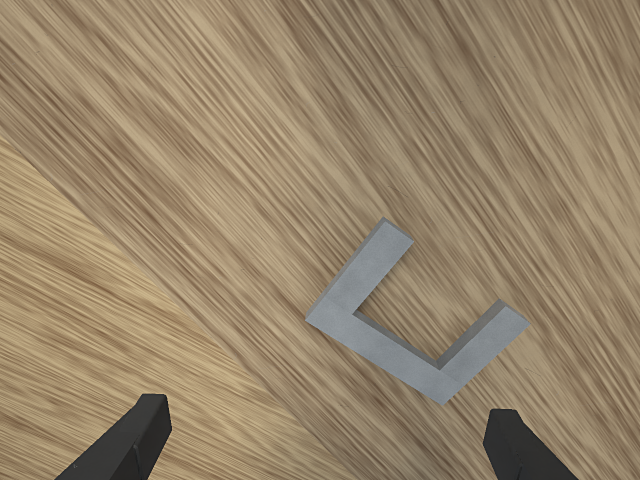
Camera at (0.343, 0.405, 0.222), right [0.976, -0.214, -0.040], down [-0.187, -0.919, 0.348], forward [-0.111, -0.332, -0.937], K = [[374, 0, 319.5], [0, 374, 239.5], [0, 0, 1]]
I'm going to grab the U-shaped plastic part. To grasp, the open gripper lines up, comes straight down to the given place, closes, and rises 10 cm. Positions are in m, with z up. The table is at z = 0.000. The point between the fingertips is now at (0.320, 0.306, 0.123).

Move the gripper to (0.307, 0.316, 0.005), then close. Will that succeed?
No.

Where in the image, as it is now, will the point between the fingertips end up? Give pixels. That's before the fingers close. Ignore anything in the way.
(308, 260)

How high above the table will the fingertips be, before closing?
0.005 m
